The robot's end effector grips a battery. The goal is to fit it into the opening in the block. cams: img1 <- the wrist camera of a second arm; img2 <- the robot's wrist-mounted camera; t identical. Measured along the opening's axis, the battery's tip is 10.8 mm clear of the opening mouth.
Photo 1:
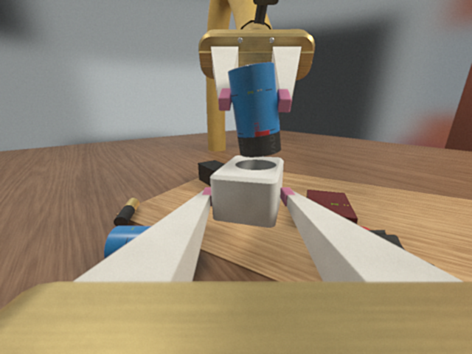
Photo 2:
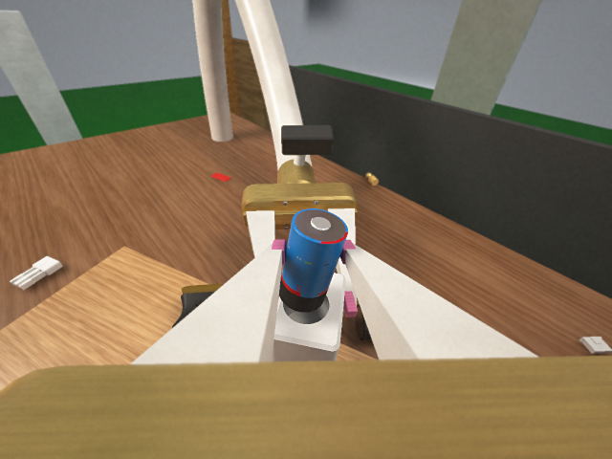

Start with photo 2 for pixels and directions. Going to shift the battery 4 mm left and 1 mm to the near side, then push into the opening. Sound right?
Not yet. That move goes the wrong way. Swing the battery's rear end 7° left and 3° to the near side, pivoting on its tip. Shift the battery 4 mm right and 1 mm to the near side. Then slide it straight in.
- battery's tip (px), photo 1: [260, 151]
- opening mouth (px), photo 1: [255, 164]
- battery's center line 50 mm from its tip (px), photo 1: [252, 84]
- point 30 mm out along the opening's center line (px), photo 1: [256, 127]
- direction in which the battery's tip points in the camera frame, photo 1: [0.15, 0.93, 0.34]
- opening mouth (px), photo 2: [306, 303]
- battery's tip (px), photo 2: [301, 292]
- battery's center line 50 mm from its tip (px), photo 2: [316, 239]
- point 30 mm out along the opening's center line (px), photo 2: [308, 276]
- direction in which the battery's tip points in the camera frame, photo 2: [-0.18, 0.78, 0.60]
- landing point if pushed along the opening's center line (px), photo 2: [301, 301]
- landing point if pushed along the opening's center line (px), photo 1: [260, 164]
